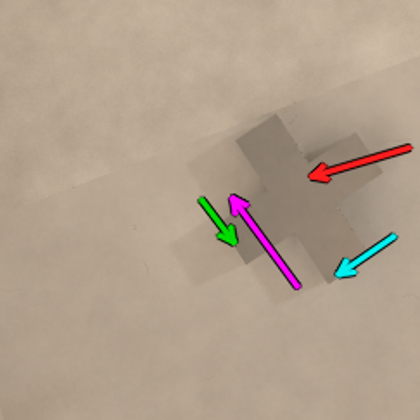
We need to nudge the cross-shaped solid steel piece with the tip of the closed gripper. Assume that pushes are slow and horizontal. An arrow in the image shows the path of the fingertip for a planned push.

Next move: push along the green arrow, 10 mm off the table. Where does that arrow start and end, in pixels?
From [201, 199] to [233, 242]

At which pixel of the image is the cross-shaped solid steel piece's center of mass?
[302, 197]

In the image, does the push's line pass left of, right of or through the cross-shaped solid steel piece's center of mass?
Left of it

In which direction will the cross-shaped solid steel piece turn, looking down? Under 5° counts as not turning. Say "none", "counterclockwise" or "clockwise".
counterclockwise
